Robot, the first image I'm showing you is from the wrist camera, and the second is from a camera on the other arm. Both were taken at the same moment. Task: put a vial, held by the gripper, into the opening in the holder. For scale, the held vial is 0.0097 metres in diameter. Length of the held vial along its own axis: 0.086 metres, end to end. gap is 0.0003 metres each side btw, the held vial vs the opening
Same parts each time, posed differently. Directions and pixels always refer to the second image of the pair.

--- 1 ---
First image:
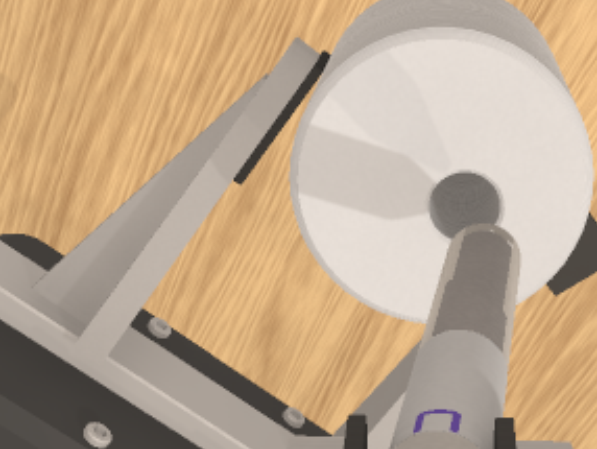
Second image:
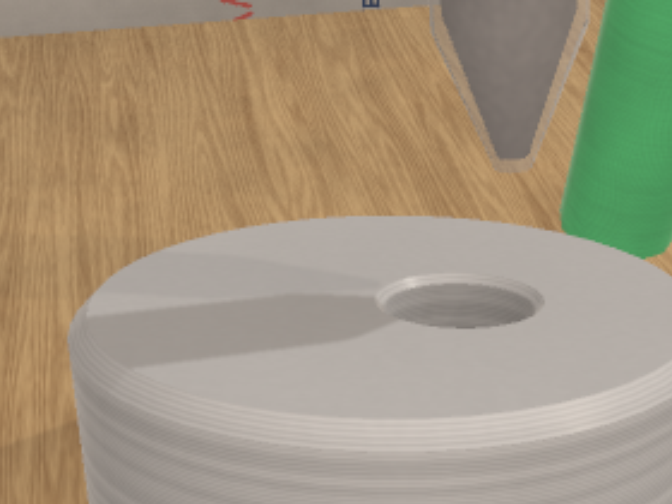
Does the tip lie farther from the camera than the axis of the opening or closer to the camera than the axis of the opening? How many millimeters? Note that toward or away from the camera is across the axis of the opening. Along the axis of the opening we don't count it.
Farther, 1.1 mm
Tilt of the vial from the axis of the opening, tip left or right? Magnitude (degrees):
Right, 4°
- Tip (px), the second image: x=513, y=167
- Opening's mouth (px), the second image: x=459, y=299
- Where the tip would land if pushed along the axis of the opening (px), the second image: x=506, y=294
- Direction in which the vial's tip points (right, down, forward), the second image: [0.08, 0.82, 0.56]

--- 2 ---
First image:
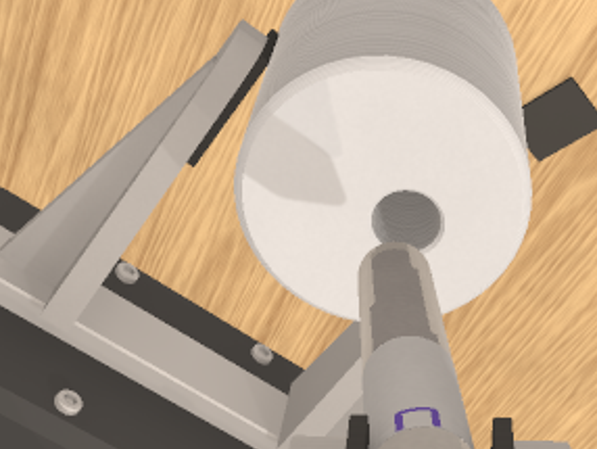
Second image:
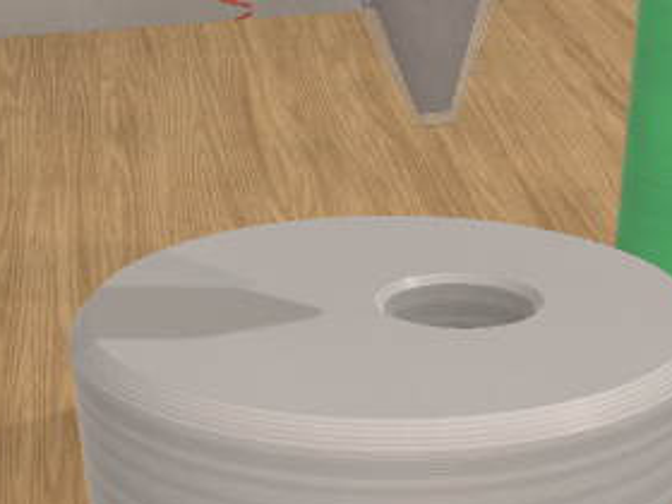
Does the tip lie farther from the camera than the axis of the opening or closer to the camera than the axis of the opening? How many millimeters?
Closer, 0.3 mm
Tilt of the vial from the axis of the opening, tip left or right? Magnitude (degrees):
Right, 5°
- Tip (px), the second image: x=434, y=125
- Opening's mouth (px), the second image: x=459, y=299
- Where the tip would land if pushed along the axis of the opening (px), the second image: x=431, y=299
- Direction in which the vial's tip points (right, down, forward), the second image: [0.07, 0.95, 0.29]

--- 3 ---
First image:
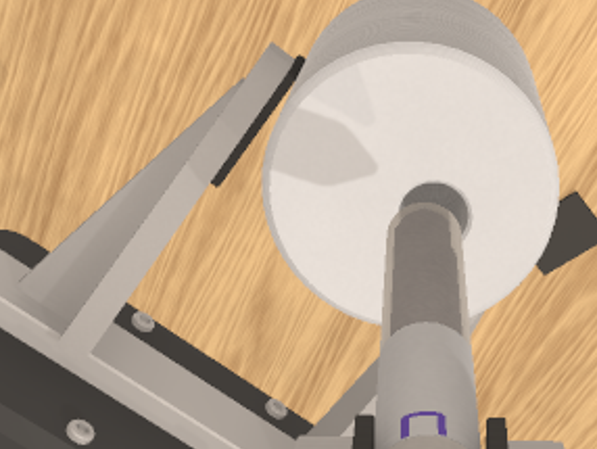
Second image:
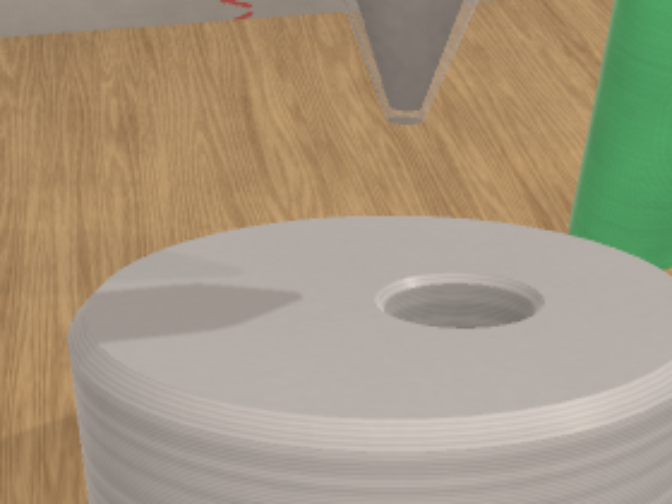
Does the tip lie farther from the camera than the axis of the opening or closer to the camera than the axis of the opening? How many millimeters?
Farther, 2.8 mm
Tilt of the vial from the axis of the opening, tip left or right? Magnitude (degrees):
Left, 2°
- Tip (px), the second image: x=404, y=120
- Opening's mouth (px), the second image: x=459, y=299
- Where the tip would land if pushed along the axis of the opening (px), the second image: x=403, y=285
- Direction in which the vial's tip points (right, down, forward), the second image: [-0.03, 0.86, 0.51]

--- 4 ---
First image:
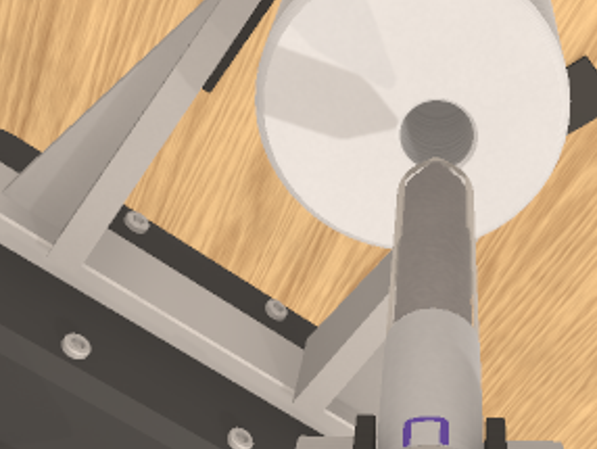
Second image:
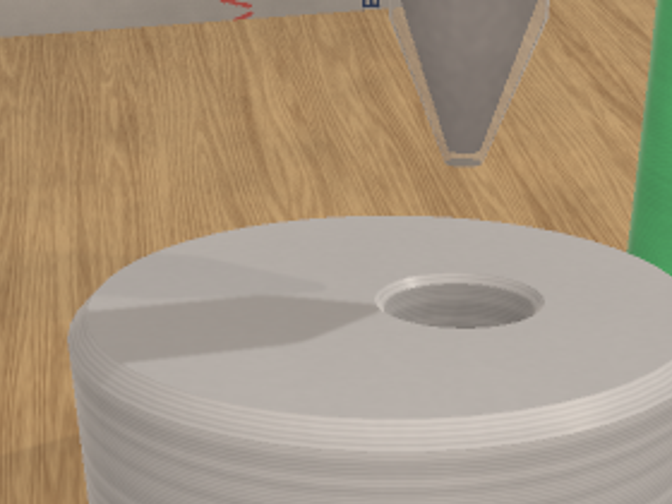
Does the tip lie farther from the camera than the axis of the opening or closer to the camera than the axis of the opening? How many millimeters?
0.0 mm
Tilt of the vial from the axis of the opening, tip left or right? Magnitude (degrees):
0°
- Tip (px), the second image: x=463, y=162
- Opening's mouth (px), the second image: x=459, y=299
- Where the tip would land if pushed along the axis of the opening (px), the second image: x=459, y=299
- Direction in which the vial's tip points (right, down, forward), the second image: [0.00, 0.86, 0.51]

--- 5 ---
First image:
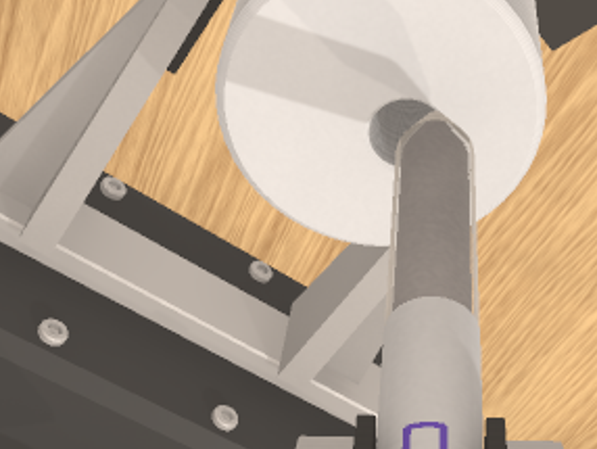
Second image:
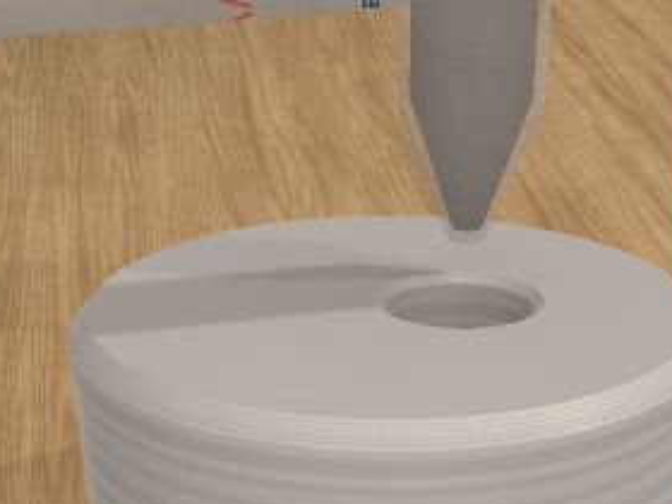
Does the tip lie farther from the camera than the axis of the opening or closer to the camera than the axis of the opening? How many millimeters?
Farther, 5.5 mm
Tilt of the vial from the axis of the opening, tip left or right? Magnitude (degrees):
0°
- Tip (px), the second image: x=466, y=238
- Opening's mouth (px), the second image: x=459, y=299
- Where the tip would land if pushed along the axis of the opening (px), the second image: x=465, y=273
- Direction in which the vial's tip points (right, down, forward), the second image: [0.00, 0.86, 0.51]
